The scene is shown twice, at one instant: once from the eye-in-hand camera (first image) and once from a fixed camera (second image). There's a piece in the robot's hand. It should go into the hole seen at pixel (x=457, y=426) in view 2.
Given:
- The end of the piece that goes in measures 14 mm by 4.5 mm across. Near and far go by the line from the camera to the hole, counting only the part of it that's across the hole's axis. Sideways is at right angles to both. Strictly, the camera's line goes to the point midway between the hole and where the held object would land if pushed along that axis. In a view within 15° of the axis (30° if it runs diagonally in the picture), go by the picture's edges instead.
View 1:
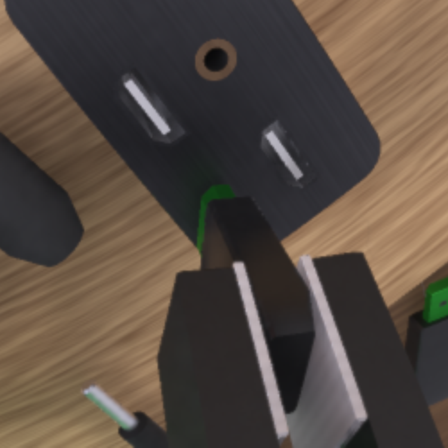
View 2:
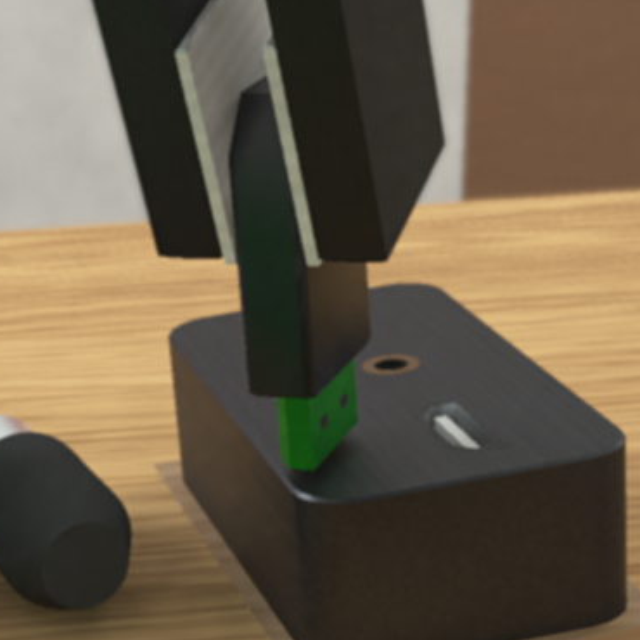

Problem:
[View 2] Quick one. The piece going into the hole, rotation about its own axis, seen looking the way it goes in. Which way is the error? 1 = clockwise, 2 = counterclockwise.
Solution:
1
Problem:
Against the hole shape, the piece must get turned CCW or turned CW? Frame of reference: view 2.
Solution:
CCW
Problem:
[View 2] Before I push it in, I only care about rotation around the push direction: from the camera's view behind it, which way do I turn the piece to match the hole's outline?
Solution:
Counterclockwise
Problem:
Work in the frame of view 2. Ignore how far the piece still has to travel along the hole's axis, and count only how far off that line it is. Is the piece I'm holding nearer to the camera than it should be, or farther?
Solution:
It's nearer than it should be.
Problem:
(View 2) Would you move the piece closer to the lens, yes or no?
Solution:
No
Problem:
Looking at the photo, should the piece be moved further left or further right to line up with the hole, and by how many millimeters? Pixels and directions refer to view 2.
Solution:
Further right, 15 mm
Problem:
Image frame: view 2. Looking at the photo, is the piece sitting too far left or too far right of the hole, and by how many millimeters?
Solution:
Too far left, 15 mm
